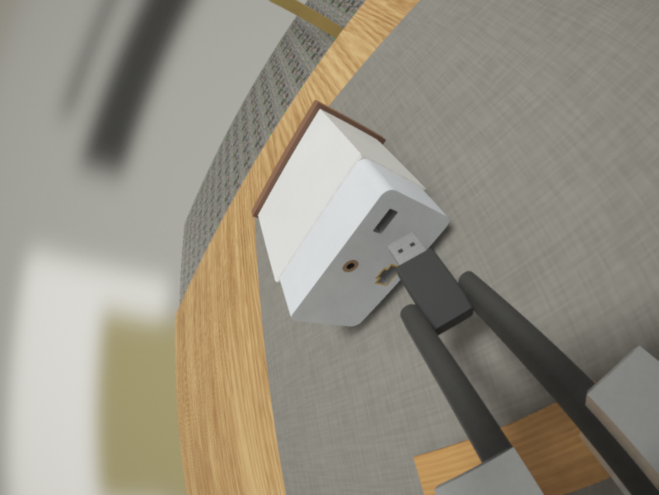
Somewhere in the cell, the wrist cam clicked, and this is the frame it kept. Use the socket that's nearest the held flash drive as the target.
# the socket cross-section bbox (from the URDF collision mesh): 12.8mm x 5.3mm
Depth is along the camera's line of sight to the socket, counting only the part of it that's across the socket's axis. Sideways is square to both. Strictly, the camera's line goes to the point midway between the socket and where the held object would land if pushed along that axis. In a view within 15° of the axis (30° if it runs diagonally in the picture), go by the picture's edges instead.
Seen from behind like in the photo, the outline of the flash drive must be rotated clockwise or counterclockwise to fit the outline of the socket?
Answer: counterclockwise
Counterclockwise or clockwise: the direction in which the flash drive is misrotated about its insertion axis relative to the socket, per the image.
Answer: clockwise
